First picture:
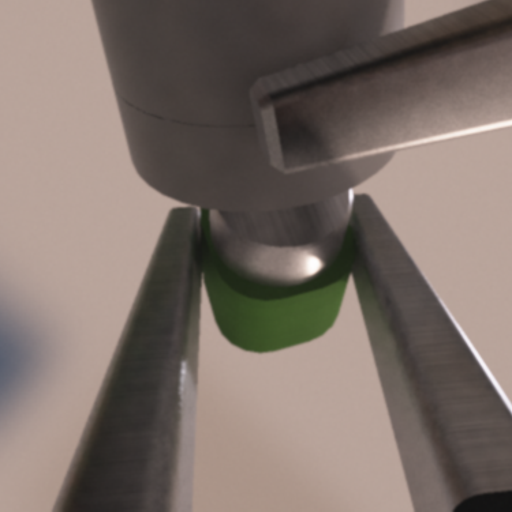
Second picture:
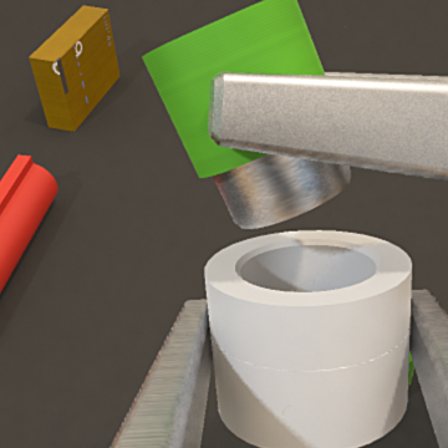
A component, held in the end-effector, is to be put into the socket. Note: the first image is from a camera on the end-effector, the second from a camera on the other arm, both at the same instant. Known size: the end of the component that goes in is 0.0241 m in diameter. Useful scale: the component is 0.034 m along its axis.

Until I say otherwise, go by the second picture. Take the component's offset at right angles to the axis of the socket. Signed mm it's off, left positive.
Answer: 2.2 mm
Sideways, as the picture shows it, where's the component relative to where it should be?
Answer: Too far left
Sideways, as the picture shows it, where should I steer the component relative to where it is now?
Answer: Further right
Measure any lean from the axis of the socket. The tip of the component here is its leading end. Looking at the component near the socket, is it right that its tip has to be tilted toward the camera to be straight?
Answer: No
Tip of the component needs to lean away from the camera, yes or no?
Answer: Yes
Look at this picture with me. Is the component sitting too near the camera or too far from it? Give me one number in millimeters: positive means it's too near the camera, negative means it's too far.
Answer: +2.0 mm
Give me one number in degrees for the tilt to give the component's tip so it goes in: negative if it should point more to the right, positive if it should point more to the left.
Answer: +20.5°
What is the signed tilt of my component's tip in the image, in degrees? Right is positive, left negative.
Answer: 20.5°
